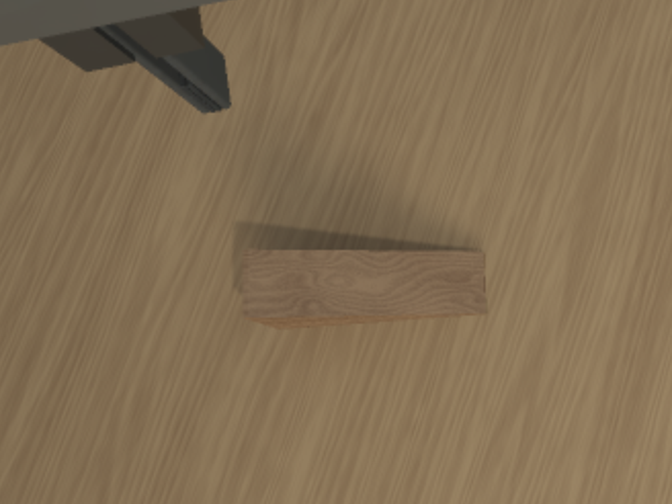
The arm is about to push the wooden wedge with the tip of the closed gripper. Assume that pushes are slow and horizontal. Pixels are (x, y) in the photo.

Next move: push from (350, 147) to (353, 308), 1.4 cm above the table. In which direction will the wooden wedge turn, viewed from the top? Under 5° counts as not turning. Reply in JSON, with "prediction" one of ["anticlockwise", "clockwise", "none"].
{"prediction": "clockwise"}
